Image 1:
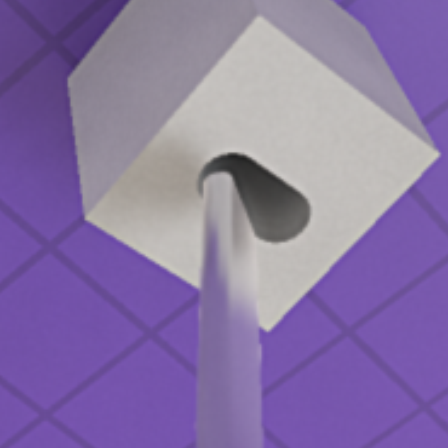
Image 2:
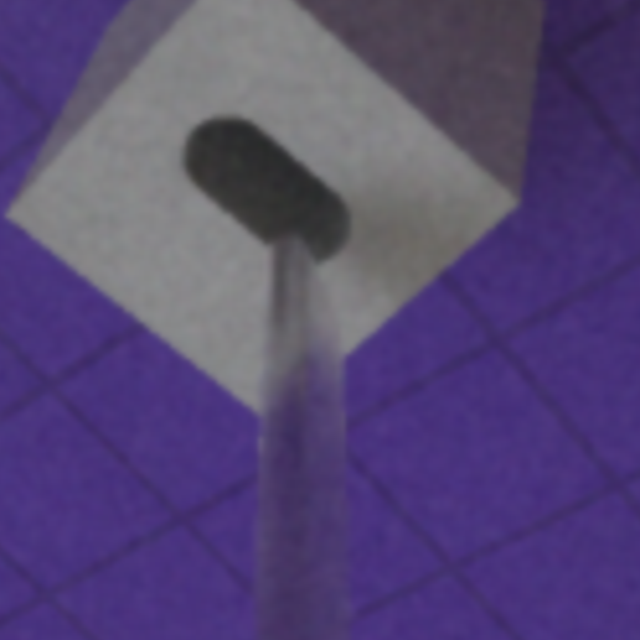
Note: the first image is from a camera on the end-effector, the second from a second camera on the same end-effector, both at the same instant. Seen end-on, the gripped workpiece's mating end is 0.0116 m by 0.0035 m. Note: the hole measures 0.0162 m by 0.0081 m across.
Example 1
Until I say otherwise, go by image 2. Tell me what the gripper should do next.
Tilt the gripped workpiece's tail end 8.1° to the left and 3.7° away from the viewer, pivoting on its leading end. Roll it 30.1° anticlockwise, as seen from its tail end. Shift the gripped workpiece 5 mm to the left and 3 mm toward the viewer. Then push it straight in.
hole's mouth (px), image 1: (255, 199)
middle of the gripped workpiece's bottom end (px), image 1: (230, 196)
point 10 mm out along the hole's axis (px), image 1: (269, 242)
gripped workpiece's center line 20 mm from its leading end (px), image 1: (230, 297)
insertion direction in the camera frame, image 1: [-0.15, -0.59, 0.80]
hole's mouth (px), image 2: (267, 191)
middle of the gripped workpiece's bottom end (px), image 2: (304, 271)
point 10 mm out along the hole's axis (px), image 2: (246, 254)
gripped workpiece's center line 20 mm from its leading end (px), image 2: (304, 411)
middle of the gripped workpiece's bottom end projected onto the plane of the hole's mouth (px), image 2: (314, 237)
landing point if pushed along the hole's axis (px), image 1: (223, 173)
